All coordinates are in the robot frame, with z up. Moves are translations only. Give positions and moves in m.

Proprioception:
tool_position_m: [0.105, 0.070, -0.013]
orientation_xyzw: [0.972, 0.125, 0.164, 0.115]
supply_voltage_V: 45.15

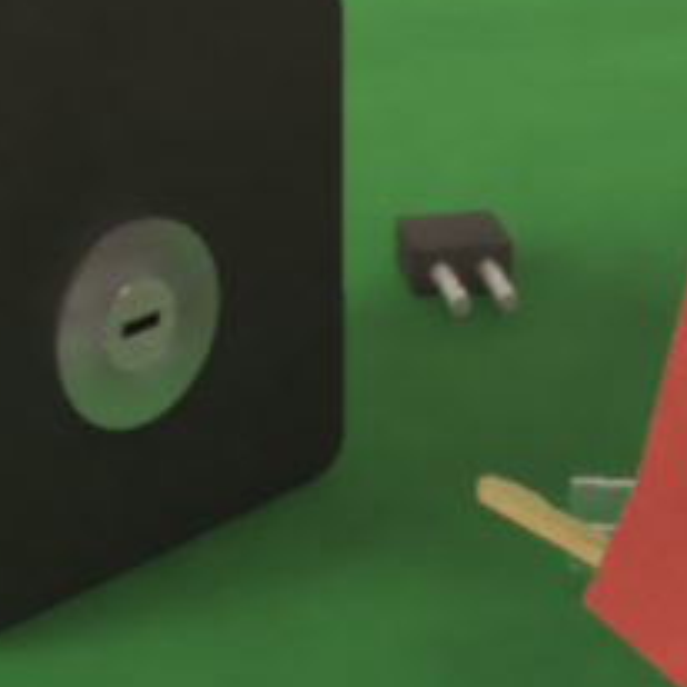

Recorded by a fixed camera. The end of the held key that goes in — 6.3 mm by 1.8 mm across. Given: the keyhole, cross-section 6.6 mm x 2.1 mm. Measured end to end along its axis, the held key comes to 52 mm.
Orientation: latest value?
[0.972, 0.125, 0.164, 0.115]
